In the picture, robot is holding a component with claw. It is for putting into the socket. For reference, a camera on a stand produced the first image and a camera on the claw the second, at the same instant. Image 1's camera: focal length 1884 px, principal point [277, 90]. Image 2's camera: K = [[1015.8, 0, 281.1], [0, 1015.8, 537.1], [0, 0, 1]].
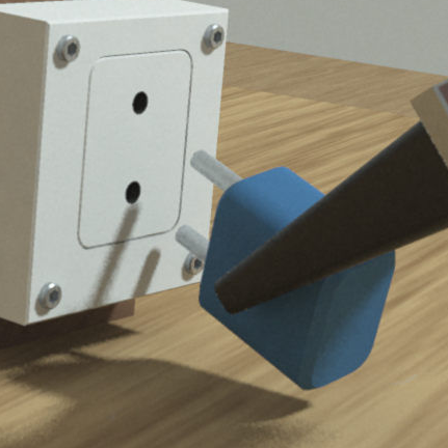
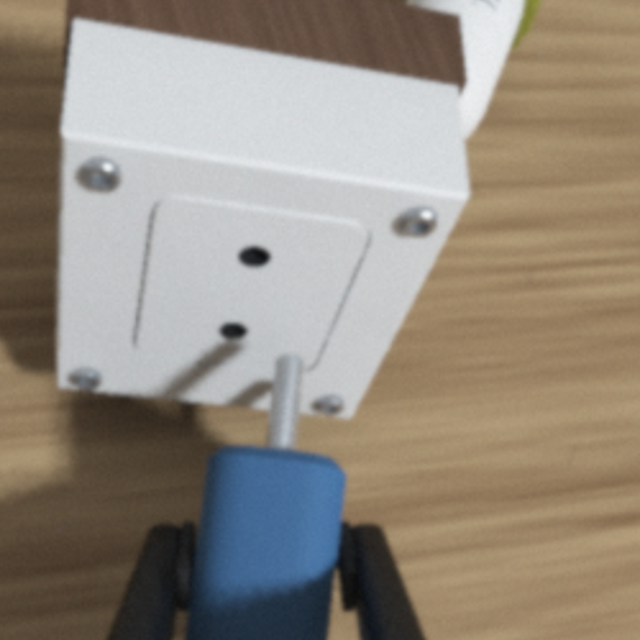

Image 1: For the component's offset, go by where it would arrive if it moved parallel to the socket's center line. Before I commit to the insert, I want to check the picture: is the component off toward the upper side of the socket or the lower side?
It's off toward the lower side in the picture.
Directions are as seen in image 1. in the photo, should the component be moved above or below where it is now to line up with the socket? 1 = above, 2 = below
1
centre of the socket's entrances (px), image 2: [243, 295]
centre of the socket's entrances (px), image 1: [136, 147]
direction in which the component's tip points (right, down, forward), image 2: [0.12, -0.99, 0.12]
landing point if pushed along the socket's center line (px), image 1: [163, 188]
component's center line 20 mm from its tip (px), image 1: [253, 244]
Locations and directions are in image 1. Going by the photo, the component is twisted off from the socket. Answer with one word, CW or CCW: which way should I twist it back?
CW
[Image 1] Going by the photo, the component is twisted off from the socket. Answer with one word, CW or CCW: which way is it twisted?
CCW
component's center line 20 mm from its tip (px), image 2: [275, 492]
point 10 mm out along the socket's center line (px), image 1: [173, 157]
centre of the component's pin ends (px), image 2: [290, 374]
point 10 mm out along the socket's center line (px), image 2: [242, 348]
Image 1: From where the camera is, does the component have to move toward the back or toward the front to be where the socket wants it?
front
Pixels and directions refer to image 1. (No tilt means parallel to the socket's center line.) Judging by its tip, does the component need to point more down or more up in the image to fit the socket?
down
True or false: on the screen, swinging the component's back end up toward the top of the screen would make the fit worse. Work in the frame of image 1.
False
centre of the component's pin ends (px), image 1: [188, 195]
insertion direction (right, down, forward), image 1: [-0.79, -0.17, 0.59]
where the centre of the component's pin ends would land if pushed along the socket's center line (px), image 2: [289, 339]
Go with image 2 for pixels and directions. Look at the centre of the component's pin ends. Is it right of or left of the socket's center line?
right
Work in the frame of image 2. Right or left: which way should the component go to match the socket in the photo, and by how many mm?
Left, 7.6 mm
